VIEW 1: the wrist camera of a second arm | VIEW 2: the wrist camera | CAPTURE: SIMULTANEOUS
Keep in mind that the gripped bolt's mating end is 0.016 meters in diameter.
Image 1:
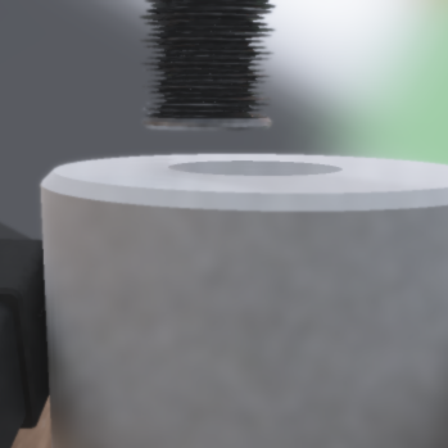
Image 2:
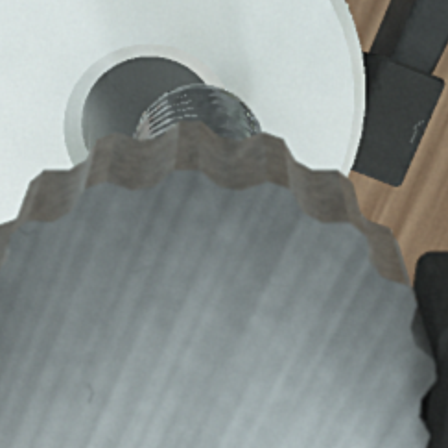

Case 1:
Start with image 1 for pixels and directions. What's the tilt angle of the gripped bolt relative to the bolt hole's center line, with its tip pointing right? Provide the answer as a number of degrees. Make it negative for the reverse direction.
0.0
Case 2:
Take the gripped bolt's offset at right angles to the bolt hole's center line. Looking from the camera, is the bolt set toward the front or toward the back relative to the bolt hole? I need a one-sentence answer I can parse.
It is set toward the front.
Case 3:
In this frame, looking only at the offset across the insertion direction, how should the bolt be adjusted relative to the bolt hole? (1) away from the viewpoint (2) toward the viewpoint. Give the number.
1
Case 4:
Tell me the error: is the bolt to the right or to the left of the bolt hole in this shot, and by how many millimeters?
To the left, 6 millimeters
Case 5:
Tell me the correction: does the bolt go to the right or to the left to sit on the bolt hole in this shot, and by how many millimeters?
To the right, 6 millimeters
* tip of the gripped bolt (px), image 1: (206, 127)
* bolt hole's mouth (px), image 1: (254, 167)
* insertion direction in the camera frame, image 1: [-0.01, 0.96, 0.29]
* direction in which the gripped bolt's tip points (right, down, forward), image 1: [-0.01, 0.96, 0.29]
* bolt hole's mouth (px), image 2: (149, 130)
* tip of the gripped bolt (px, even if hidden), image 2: (198, 146)
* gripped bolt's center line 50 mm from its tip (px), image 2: (189, 339)
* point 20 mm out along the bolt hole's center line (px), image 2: (140, 189)
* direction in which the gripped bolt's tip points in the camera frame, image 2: [0.07, -0.49, 0.87]
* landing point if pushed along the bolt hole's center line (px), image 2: (199, 133)
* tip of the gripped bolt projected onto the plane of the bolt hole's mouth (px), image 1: (206, 168)
